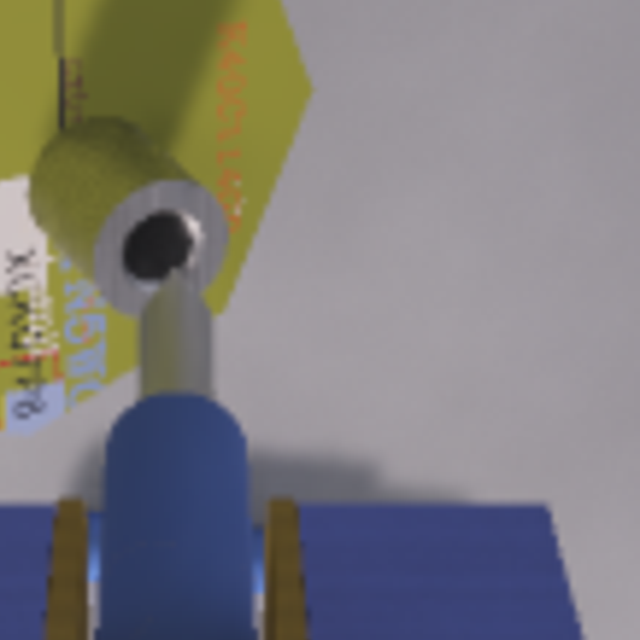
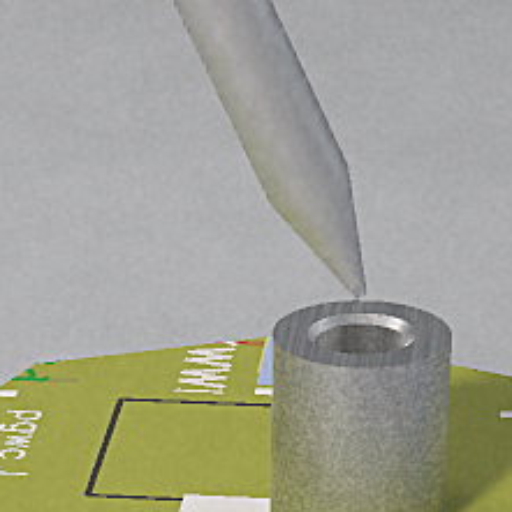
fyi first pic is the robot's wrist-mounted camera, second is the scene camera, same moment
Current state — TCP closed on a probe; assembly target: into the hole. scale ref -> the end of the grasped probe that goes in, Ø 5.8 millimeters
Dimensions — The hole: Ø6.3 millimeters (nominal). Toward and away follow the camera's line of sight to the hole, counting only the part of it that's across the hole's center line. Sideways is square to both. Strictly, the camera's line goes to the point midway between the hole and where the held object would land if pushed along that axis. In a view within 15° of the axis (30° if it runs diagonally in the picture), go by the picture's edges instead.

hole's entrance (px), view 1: (161, 250)
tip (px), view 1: (176, 273)
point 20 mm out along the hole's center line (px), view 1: (273, 361)
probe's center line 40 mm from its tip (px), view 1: (176, 551)
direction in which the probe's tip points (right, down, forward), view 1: [0.01, -0.63, 0.78]
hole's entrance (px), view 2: (361, 333)
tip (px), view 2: (361, 295)
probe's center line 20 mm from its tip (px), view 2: (238, 35)
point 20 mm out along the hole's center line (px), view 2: (369, 53)
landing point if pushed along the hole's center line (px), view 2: (359, 336)
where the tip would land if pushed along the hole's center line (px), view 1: (160, 257)

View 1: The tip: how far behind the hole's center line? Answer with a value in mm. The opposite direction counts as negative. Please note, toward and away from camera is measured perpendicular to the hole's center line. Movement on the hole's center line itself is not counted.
0.4

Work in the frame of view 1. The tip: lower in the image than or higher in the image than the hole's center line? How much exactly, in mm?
lower, 0.4 mm

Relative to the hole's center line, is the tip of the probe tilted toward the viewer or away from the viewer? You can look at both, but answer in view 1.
away

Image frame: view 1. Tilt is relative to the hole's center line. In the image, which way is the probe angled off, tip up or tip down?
Tip up

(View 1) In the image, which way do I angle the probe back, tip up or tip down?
Tip down

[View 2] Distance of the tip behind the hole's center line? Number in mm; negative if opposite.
-0.6
